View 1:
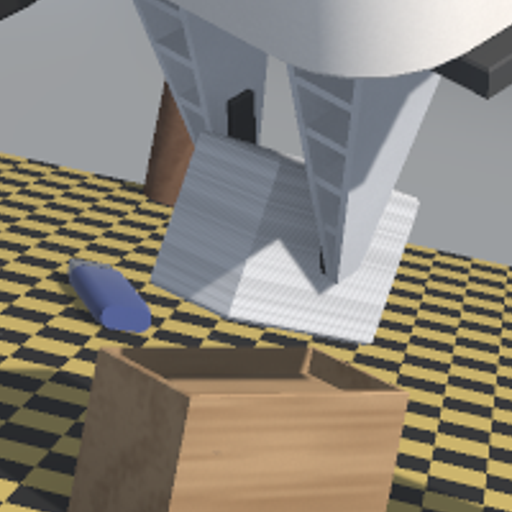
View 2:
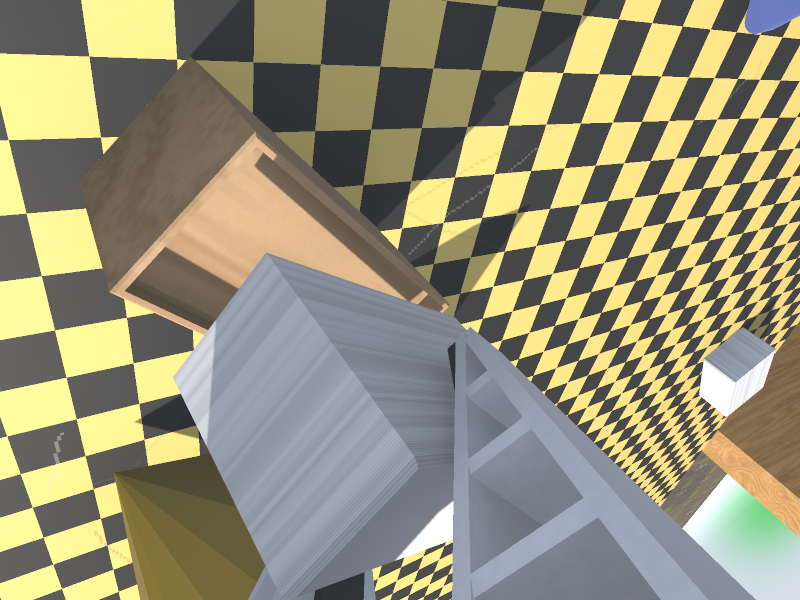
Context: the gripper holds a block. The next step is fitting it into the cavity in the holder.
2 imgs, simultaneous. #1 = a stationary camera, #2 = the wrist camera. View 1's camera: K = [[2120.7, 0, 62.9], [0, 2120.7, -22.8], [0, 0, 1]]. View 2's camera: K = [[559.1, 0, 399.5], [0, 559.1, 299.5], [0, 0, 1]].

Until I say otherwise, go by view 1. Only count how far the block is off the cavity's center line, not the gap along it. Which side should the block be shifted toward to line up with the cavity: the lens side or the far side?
the far side
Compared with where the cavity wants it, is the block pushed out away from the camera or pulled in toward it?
Pulled in
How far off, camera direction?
0.8 mm too close to the camera.
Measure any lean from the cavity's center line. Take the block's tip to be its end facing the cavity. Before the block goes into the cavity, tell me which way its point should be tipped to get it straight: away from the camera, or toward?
Away
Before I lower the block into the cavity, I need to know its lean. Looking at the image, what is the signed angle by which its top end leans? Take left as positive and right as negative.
-8°
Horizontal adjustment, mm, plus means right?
0.9 mm
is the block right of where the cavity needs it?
no
